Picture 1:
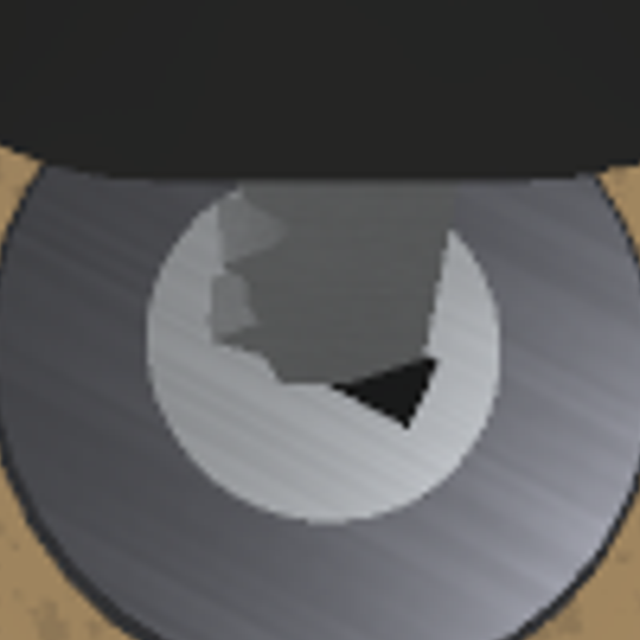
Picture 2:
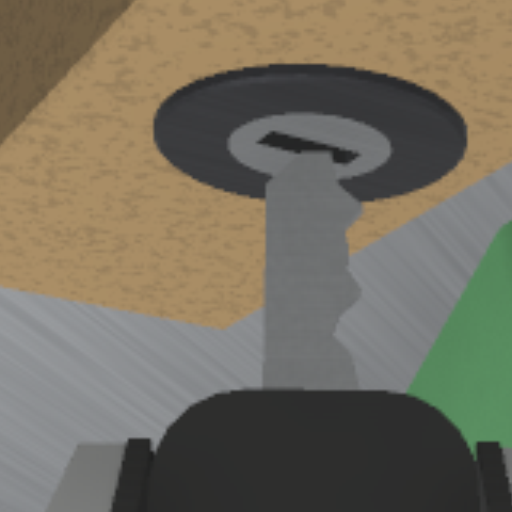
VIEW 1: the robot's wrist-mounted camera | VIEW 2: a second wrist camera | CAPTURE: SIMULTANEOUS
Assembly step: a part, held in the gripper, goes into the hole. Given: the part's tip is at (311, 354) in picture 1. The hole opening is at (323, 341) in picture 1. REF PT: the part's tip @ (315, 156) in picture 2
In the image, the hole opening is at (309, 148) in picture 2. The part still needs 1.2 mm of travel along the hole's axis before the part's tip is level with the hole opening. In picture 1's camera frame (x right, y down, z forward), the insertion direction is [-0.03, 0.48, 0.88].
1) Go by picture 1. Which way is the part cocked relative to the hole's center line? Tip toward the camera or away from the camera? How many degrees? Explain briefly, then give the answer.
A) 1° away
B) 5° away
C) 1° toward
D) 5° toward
Tip at (311, 354)
30 mm back along its center line: (352, 22)
If it were straight, that would be at (381, 109)
The difference has a component of 76.4 px away from the camera
At about 28.42 px/mm, that's 76.4 / 28.42 = 2.7 mm
Its back end leans asin(2.7 / 30) = 5° that way, so its tip points toward the camera
=> D
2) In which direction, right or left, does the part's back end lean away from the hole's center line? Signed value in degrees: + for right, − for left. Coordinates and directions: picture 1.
-3
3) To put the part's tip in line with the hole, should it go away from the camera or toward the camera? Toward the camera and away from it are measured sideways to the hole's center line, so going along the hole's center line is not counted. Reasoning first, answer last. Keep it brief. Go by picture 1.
Picture 1: tip at (311, 354), hole at (323, 341)
Picture 2: tip at (315, 156), hole at (309, 148)
Let g be the gap along the axis, d the offset away from picture 1's camera, and s the offset to the right in picture 1
s ≈ -0.3 mm
In picture 1 it looks -0.7 mm out along the axis: 0.28 g + 0.96 d = -0.7
In picture 2 it looks 0.7 mm out along the axis: 0.92 g + 0.39 d - 0.11 s = 0.7
Solving: g = 1.2 mm, d = -1.1 mm
=> away
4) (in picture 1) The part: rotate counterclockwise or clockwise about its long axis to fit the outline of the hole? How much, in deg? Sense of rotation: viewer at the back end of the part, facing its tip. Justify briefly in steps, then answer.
Across its tip, its midline runs from (280, 354) to (343, 354)
Matched to the hole, that would run from (283, 340) to (340, 369)
So it's rolled about 28° counterclockwise
=> clockwise, 28°
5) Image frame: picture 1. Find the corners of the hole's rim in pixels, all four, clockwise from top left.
(241, 256), (440, 361), (407, 428), (206, 321)
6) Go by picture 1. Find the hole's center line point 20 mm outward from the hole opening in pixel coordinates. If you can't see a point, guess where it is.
(367, 189)
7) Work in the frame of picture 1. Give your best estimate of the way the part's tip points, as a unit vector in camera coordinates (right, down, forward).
[0.00, 0.57, 0.82]
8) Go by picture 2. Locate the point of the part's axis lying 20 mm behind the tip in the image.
(314, 380)
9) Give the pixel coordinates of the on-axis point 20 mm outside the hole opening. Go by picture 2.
(301, 363)
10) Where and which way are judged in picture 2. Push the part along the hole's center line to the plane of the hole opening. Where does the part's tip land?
(316, 144)
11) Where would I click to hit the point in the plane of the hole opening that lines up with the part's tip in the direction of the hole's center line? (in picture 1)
(309, 362)
